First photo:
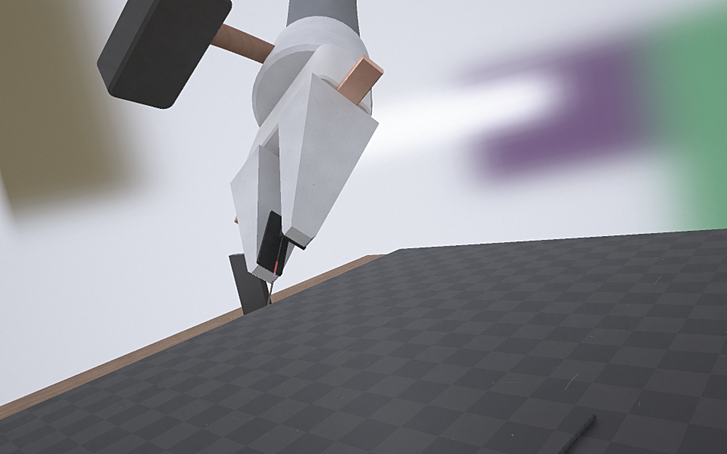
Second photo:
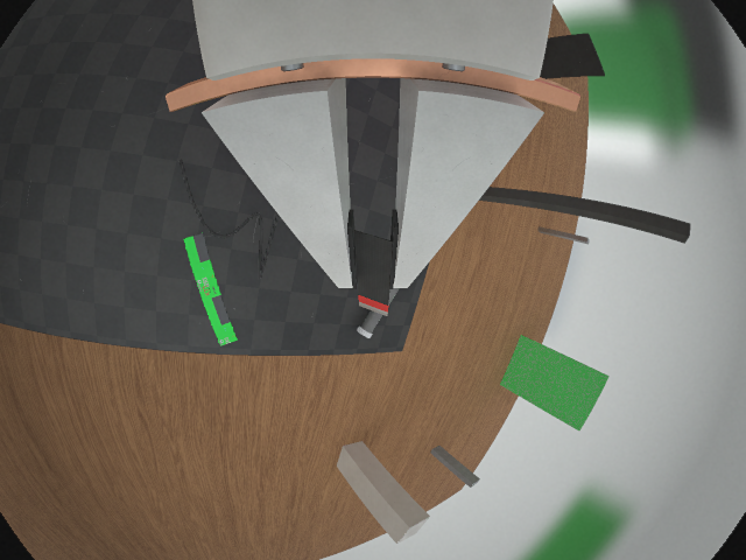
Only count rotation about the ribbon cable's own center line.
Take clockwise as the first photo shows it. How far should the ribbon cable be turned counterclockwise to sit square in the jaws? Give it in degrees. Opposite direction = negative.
-24

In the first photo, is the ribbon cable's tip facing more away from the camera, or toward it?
toward

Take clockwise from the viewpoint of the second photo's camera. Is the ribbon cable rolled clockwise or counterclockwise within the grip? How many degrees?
24° clockwise
